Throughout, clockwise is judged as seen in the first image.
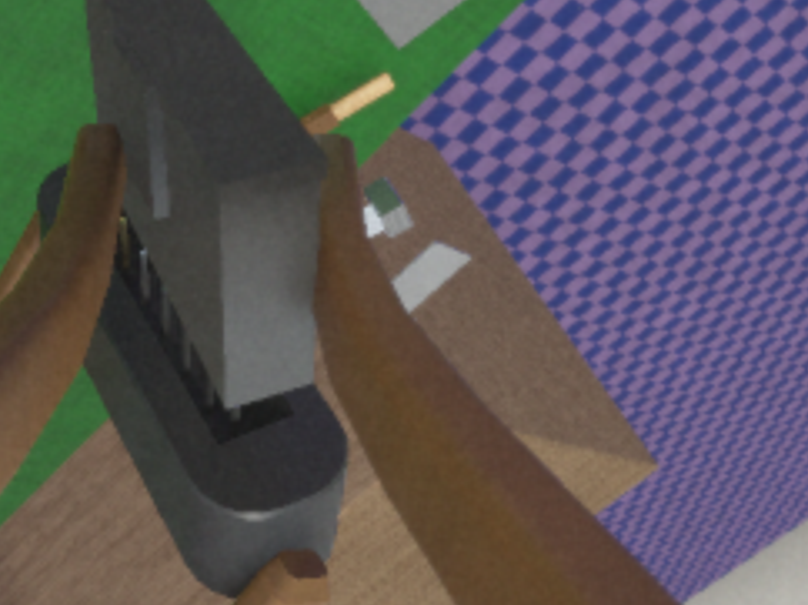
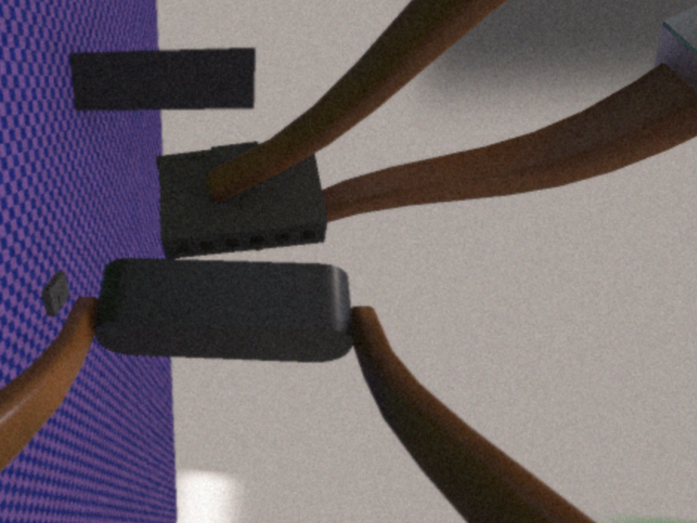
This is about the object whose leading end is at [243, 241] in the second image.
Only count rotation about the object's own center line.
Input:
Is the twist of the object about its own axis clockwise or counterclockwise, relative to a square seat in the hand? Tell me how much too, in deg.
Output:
22.4° counterclockwise
